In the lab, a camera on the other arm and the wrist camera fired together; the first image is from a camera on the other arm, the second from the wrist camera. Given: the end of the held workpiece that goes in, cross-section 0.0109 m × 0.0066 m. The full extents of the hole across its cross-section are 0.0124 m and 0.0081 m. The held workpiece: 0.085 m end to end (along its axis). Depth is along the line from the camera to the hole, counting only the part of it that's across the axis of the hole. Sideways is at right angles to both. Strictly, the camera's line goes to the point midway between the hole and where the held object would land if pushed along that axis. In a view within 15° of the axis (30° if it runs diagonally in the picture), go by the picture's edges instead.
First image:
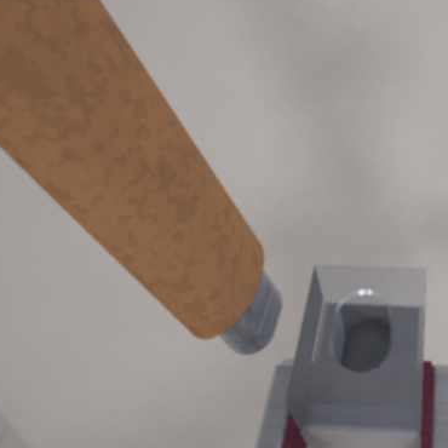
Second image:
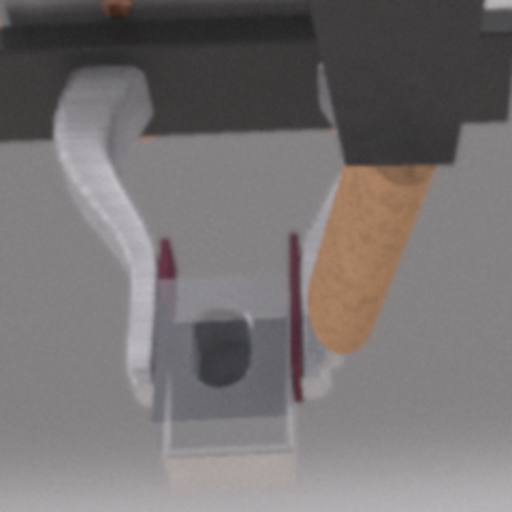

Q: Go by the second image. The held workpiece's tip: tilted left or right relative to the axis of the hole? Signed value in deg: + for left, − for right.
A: +11

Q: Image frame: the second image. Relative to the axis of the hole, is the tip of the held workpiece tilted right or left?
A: Left

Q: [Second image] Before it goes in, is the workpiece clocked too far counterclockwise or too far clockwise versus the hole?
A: clockwise

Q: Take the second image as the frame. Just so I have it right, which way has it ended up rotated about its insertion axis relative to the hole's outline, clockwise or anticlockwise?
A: Clockwise

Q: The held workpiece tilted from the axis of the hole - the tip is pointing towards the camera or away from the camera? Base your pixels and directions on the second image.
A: Away

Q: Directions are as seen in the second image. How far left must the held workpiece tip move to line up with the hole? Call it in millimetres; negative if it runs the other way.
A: +14.9

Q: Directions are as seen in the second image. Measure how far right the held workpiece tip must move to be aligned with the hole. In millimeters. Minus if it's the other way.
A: -14.9
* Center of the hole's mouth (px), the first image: x=362, y=328
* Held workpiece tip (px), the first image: x=257, y=321
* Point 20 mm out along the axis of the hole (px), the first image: x=349, y=242
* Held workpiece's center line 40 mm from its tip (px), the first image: x=60, y=77
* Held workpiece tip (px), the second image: x=330, y=334
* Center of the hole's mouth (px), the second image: x=221, y=345
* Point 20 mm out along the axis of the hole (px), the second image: x=205, y=267
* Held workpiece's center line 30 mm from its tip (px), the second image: x=371, y=214
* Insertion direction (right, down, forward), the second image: [-0.01, 0.55, 0.83]
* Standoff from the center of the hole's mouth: 1.3 mm
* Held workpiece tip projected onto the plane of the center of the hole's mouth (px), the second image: x=330, y=339
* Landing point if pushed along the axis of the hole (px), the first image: x=260, y=326
